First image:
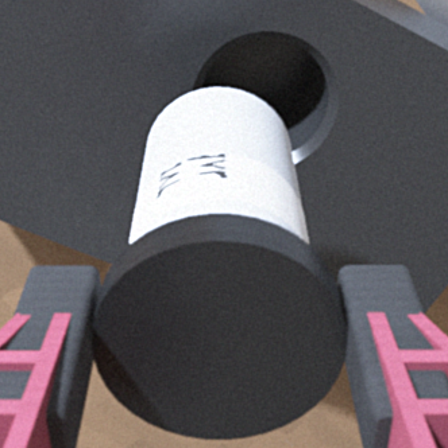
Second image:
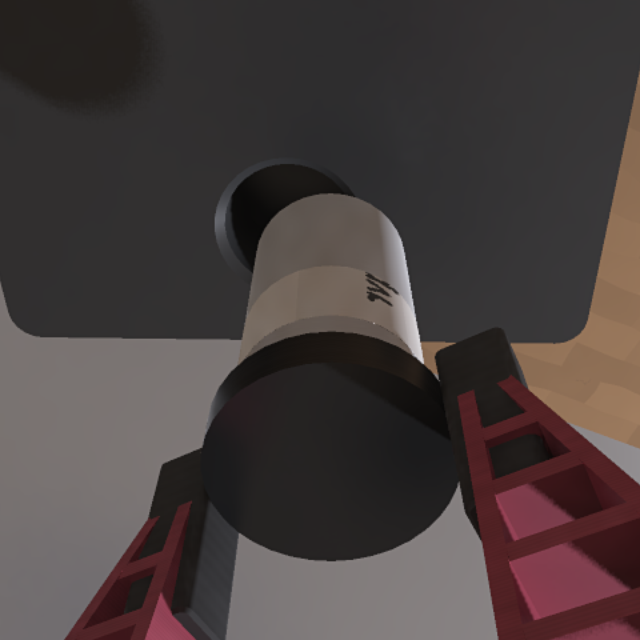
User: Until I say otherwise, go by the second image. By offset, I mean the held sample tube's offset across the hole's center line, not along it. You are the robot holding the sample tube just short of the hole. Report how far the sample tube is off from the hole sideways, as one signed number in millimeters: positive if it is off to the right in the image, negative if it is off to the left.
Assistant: +9.0 mm
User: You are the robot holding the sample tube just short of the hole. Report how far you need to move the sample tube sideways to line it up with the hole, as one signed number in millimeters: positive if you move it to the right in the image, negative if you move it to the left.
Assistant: -9.0 mm
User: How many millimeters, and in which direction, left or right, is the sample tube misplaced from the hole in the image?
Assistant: 9.0 mm, right
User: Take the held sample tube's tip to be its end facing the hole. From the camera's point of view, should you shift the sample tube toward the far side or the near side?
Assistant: The far side
